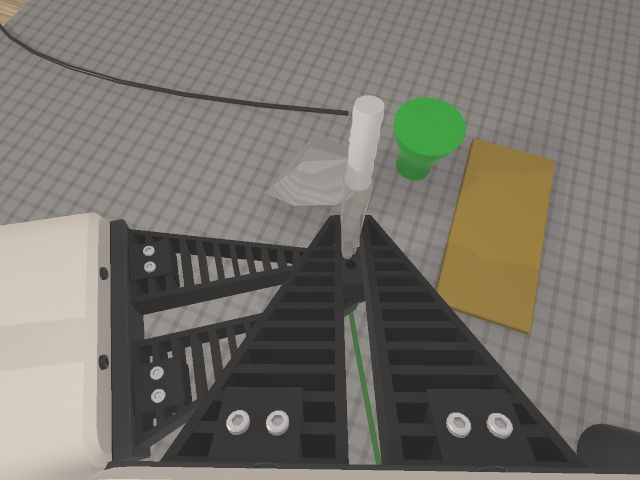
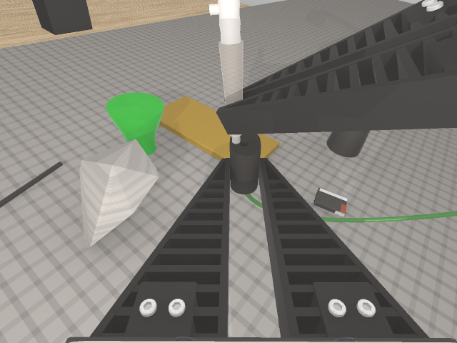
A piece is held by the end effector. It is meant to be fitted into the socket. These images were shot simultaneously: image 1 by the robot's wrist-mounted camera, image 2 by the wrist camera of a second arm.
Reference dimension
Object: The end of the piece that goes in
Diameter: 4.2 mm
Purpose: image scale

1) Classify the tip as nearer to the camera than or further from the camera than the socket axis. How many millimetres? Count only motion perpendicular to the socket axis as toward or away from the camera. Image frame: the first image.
further, 3.7 mm
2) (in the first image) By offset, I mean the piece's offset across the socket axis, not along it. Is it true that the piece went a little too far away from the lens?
Yes
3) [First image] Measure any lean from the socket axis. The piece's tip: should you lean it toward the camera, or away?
away
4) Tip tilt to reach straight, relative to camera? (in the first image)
4° away from the camera.
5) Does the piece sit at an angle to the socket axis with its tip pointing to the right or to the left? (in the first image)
left
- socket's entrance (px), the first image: (351, 264)
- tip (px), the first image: (347, 254)
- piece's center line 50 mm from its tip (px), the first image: (359, 174)
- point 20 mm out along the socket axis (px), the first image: (353, 242)
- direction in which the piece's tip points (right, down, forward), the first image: [-0.02, 0.53, 0.85]
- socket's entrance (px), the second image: (244, 143)
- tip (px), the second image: (236, 141)
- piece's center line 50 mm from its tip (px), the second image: (230, 34)
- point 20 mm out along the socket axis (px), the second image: (245, 109)
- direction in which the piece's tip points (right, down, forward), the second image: [0.06, 0.77, 0.64]
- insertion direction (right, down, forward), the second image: [0.01, 0.73, 0.68]
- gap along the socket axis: 1.7 mm
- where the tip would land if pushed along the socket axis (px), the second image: (236, 144)
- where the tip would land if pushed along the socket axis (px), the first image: (347, 256)
